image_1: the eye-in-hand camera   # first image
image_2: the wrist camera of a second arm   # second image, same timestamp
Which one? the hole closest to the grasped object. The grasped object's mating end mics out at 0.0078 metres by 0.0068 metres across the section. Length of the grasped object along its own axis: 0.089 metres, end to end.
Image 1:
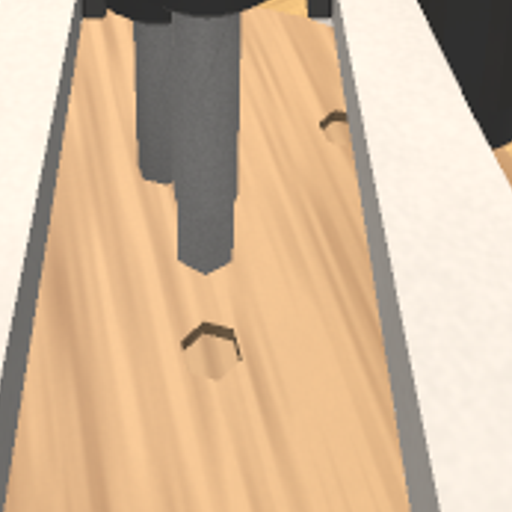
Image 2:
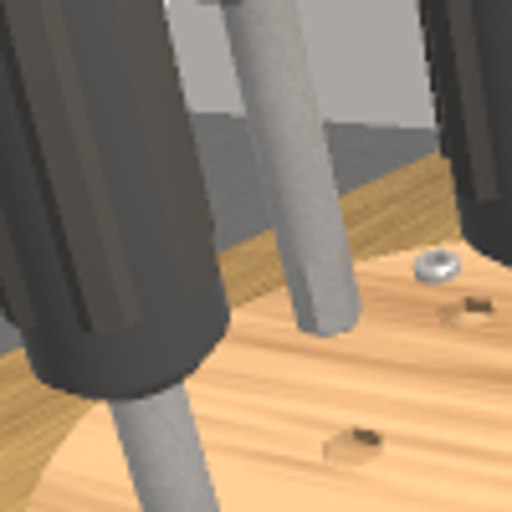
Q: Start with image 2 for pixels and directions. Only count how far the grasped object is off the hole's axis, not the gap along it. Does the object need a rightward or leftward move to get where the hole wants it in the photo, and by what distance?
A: Leftward, 1 mm

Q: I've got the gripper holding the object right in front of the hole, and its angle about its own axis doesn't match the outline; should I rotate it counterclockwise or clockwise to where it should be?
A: Rotate it 14.1° counterclockwise.
